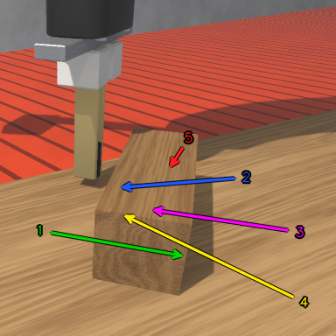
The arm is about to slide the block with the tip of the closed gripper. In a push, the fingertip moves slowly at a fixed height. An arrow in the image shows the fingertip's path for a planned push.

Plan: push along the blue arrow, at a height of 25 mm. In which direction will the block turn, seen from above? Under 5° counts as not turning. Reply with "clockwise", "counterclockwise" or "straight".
clockwise
